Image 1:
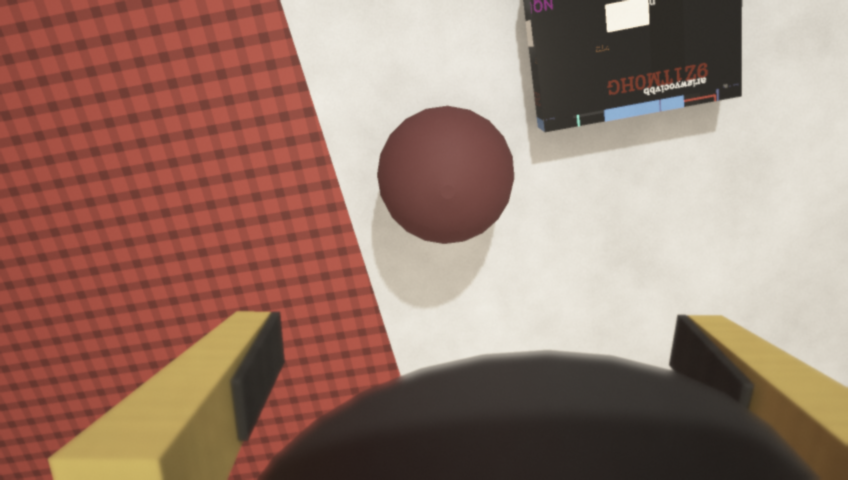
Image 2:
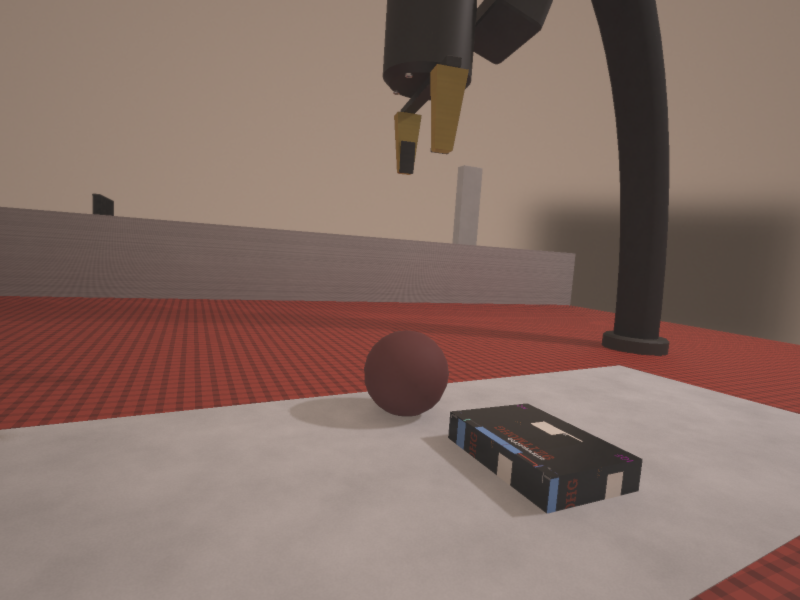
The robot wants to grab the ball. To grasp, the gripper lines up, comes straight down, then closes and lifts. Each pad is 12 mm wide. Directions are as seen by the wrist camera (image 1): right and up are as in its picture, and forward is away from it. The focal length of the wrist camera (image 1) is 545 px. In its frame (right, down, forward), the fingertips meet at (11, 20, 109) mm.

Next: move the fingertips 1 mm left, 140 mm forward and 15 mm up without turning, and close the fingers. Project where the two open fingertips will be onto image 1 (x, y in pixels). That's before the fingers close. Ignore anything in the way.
(359, 250) and (530, 251)

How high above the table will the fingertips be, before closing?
46 mm

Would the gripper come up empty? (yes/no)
yes

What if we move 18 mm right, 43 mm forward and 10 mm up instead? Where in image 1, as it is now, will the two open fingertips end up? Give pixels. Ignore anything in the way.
(388, 273) and (667, 275)

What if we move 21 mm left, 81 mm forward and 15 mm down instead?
(281, 338) and (505, 340)

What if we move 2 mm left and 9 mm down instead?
(274, 379) and (662, 382)
